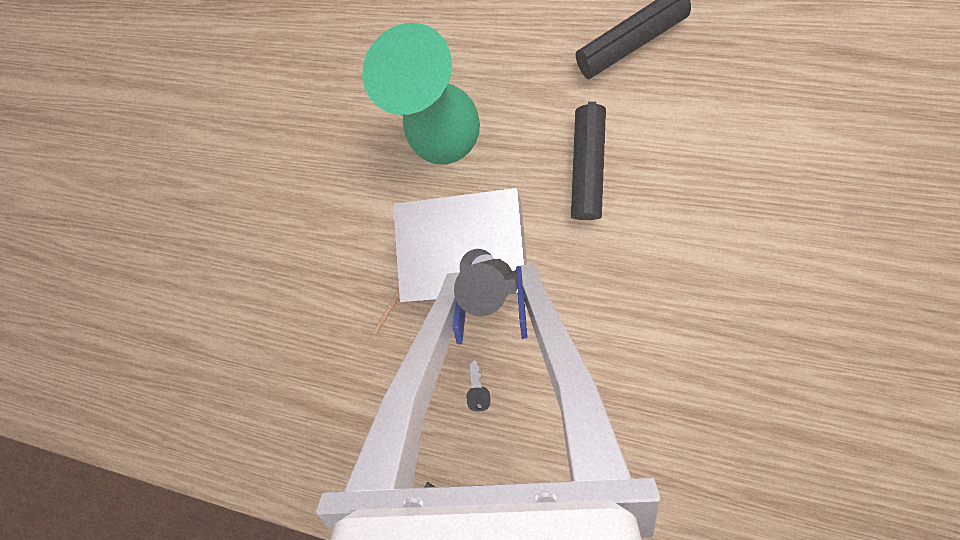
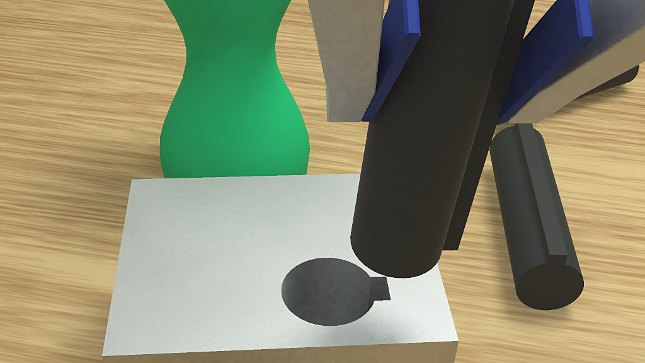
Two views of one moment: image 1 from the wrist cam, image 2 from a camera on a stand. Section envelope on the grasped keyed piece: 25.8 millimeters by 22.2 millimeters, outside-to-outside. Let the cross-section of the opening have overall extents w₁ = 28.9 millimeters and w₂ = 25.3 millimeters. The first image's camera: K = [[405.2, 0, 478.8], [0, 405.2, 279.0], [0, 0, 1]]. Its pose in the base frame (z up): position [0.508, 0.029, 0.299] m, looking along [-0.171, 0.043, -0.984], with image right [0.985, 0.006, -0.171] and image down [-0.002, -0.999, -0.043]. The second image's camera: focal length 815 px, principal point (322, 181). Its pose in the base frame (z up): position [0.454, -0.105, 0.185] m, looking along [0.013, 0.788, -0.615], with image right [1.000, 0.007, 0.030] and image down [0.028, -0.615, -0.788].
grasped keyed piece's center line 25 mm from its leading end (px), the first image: (491, 280)
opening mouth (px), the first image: (477, 267)
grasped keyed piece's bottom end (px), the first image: (495, 277)
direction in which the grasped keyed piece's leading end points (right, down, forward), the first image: [0.12, -0.07, 0.99]
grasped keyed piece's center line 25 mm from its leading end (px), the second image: (412, 166)
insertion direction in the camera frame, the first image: [0.17, 0.04, 0.98]
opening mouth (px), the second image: (328, 290)
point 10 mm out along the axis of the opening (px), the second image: (329, 263)
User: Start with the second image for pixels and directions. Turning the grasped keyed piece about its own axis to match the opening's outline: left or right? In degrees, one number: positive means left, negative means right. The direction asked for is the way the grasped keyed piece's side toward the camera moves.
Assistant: +1
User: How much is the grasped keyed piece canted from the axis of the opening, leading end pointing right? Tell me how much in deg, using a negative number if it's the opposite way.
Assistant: -4
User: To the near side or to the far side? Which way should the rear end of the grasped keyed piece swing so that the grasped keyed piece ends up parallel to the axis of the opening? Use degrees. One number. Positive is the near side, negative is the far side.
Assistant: -6
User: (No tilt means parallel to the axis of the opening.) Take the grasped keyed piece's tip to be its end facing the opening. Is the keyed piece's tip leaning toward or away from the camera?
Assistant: It's leaning away from the camera.
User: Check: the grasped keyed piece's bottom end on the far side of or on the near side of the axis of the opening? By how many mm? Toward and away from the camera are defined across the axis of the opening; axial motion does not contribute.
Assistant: 6.6 mm to the near side
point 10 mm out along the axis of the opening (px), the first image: (474, 266)
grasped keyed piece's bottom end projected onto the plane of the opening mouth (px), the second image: (387, 314)
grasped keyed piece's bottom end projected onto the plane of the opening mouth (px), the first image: (500, 278)
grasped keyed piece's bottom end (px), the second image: (396, 241)
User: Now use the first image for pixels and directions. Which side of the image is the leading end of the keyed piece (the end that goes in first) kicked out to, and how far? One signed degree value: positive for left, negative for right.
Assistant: 3°
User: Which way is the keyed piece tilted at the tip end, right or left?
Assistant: Left
